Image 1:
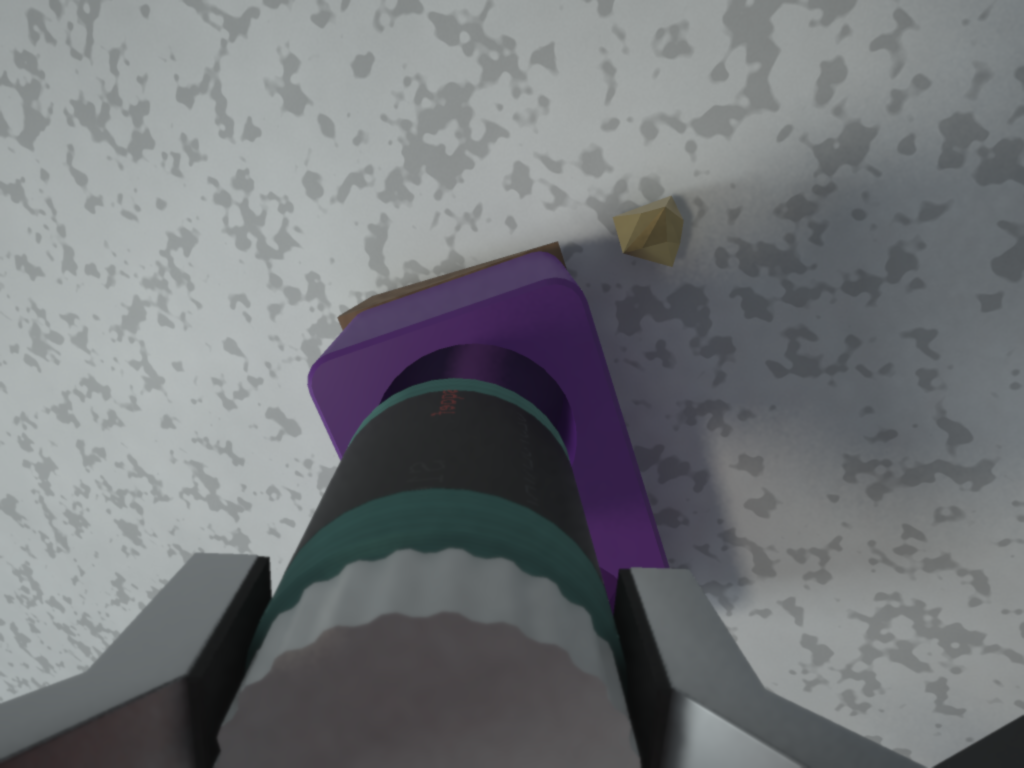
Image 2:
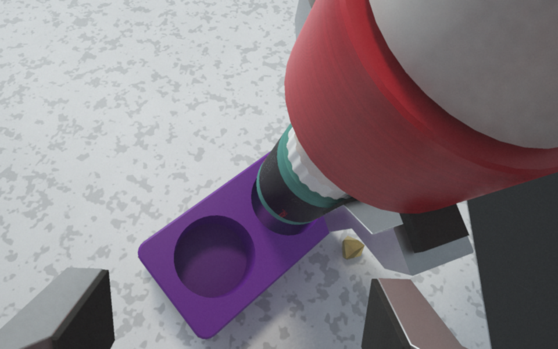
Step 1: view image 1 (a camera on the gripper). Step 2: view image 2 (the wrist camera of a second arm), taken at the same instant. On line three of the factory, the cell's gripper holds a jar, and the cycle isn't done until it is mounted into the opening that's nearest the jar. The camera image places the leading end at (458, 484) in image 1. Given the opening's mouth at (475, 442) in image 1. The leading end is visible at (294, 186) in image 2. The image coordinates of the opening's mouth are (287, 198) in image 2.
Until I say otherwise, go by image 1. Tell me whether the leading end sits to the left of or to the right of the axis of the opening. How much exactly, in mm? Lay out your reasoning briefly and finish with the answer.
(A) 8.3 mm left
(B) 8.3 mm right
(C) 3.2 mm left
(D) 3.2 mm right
Leading end at (458, 484), opening at (475, 442)
Gap along the axis ≈ 22.1 mm
Pushed straight in, it lands at (462, 445)
Its miss has a component of 12.7 px to the left
Scale that way ≈ 3.96 px/mm
Offset = 12.7 / 3.96 = 3.2 mm
Answer: C
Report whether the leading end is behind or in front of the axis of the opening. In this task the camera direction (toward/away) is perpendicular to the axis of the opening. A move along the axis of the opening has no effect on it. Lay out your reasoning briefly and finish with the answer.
Image 1: leading end at (458, 484), opening at (475, 442)
Image 2: leading end at (294, 186), opening at (287, 198)
Let g be the gap along the axis, d the offset away from image 1's camera, and s the offset to the right in image 1
s ≈ -3.2 mm
In image 1 it looks 9.4 mm out along the axis: 0.39 g + 0.92 d + 0.02 s = 9.4
In image 2 it looks 8.4 mm out along the axis: 0.36 g - 0.85 d - 0.39 s = 8.4
Solving: g = 22.1 mm, d = 0.9 mm
Answer: behind
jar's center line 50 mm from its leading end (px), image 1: (444, 631)
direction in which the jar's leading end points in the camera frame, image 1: [-0.03, -0.31, 0.95]
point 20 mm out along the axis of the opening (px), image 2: (295, 191)
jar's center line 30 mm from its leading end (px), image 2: (309, 172)
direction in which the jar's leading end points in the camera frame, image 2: [-0.26, 0.29, 0.92]
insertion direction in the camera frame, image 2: [-0.26, 0.29, 0.92]
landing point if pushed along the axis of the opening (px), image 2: (284, 194)
